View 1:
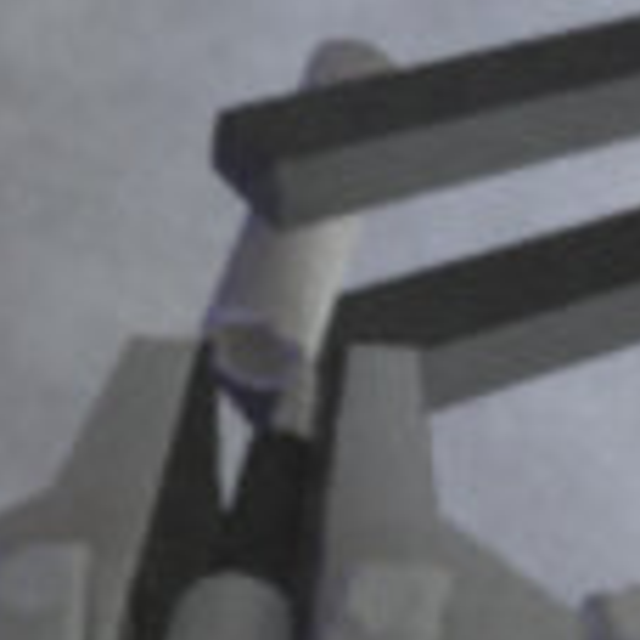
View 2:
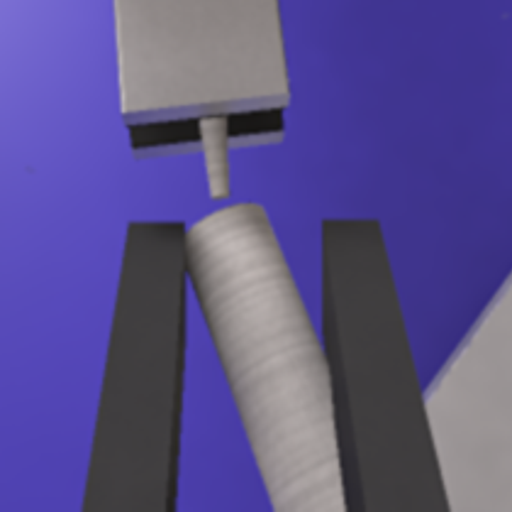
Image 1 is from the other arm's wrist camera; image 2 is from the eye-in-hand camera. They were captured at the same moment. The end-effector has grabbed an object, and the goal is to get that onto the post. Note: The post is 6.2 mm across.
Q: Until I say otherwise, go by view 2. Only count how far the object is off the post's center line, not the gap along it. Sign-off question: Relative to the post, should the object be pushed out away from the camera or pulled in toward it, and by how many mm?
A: In toward the camera, 4.3 mm
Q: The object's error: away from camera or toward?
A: Away from the camera.
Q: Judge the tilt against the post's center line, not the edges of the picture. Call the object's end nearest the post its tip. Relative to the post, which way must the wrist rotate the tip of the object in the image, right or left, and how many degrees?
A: Right, 16.1 degrees
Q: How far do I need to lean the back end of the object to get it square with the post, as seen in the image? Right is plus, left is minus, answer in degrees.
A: -16.1°
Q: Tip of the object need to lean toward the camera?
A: Yes
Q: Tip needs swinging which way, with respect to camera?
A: Toward the camera.
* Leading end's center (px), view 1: (253, 352)
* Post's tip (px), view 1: (303, 369)
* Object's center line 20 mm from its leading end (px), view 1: (324, 160)
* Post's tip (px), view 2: (220, 197)
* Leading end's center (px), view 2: (220, 226)
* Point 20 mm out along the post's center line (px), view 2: (244, 429)
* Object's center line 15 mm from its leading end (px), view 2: (280, 378)
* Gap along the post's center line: 1.9 mm
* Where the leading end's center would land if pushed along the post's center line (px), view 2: (218, 207)
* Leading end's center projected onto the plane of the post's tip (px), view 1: (249, 367)
